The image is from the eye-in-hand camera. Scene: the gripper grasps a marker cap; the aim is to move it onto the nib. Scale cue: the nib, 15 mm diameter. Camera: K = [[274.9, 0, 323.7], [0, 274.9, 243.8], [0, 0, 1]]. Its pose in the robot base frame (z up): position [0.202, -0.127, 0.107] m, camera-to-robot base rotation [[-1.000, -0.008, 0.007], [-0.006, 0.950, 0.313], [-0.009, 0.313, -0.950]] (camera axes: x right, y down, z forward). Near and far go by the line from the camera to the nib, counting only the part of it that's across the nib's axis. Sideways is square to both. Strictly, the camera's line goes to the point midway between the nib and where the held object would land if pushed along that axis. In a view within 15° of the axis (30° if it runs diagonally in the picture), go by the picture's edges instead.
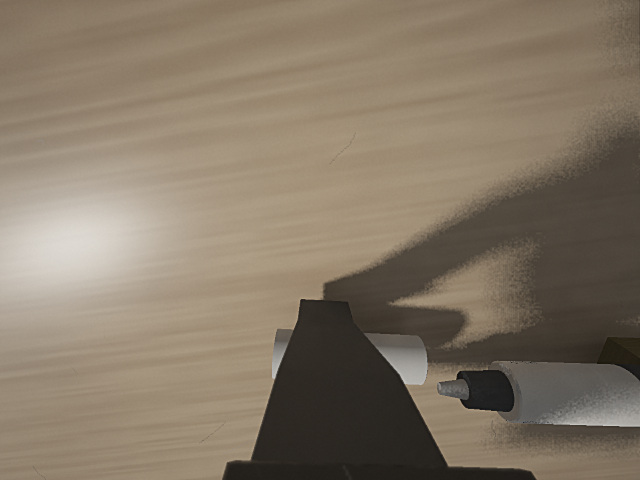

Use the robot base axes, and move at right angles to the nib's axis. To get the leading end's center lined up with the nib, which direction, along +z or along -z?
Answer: +z
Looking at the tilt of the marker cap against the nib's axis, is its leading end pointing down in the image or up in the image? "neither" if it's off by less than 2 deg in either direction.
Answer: neither
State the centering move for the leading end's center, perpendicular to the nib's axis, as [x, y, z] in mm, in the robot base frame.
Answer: [0.2, 9.6, 5.0]
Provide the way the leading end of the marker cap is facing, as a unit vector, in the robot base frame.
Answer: [-1.00, 0.07, -0.03]
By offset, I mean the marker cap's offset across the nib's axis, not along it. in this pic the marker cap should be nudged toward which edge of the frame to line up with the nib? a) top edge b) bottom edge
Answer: b
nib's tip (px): x=439, y=388
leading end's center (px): x=418, y=359
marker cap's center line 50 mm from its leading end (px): x=295, y=353
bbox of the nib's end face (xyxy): [436, 382, 441, 394]
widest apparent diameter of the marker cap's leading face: 49 px
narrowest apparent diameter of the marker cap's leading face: 17 px
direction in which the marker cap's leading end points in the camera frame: [1.00, 0.06, 0.04]
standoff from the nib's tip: 8.0 mm
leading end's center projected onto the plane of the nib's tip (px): x=438, y=360
